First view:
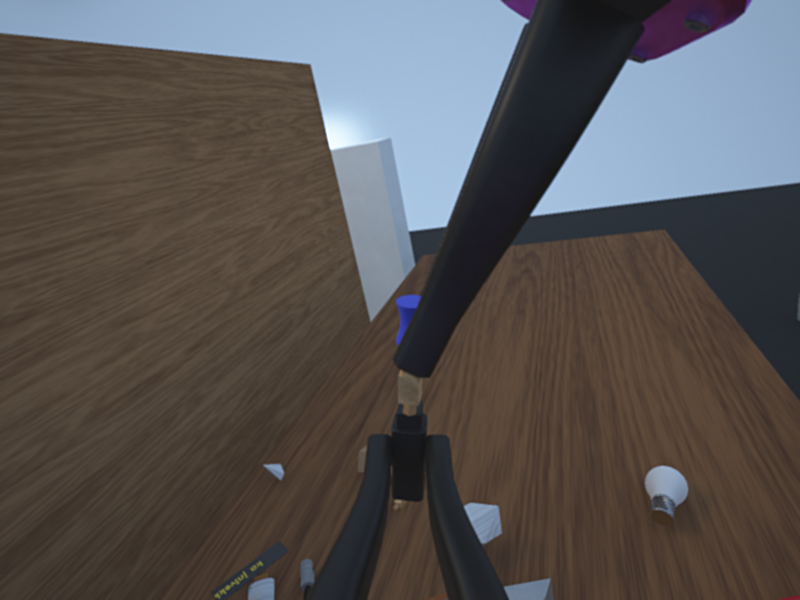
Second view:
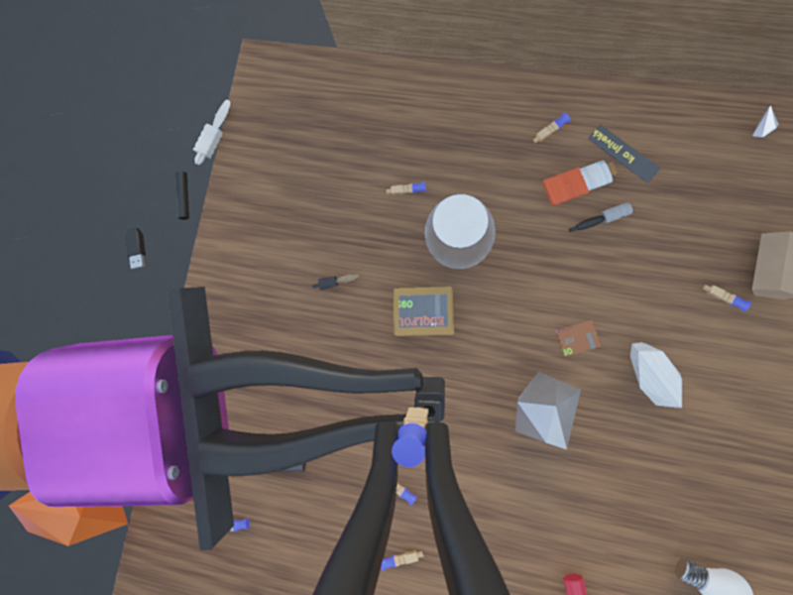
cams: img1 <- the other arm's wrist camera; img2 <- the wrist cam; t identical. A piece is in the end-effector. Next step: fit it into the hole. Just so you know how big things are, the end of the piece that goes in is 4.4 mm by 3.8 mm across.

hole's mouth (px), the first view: (410, 406)
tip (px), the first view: (409, 412)
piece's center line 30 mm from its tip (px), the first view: (411, 323)
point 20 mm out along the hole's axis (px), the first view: (411, 348)
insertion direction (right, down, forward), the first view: [-0.01, 0.93, 0.36]
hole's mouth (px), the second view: (429, 411)
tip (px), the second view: (419, 412)
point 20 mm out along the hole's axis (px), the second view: (427, 430)
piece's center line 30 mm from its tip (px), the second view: (410, 443)
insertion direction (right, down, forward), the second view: [0.10, -0.06, 0.99]
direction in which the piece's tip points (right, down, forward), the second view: [0.13, -0.07, 0.99]
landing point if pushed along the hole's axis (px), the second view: (419, 412)
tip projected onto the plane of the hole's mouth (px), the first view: (409, 412)

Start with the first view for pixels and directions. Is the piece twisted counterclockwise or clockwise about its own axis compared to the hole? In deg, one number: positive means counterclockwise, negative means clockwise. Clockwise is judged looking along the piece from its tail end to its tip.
-3.0

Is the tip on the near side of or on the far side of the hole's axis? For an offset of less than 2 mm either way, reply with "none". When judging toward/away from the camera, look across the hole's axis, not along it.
near side

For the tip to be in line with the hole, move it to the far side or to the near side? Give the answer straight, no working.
far side

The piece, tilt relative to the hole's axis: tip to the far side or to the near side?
far side

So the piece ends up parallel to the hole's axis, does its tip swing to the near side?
yes
